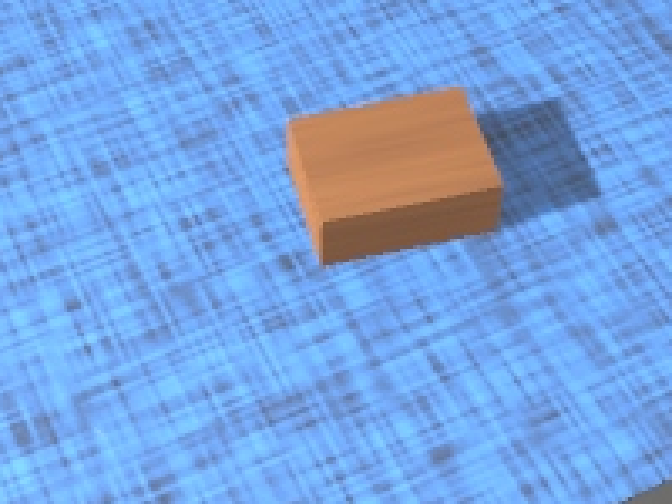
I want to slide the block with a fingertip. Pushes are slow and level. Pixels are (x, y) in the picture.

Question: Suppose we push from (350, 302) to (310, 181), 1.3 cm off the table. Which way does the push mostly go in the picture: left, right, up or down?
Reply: up

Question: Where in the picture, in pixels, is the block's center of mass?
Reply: (392, 175)

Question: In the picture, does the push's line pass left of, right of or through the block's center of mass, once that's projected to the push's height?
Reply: Left of it

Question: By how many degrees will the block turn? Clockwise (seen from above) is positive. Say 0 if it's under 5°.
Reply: 38
